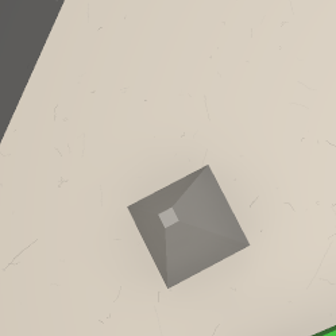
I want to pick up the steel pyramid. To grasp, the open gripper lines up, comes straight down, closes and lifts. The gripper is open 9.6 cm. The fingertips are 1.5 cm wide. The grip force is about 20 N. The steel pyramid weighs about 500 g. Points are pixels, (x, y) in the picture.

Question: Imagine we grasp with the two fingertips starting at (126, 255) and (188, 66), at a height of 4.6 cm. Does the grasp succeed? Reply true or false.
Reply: false
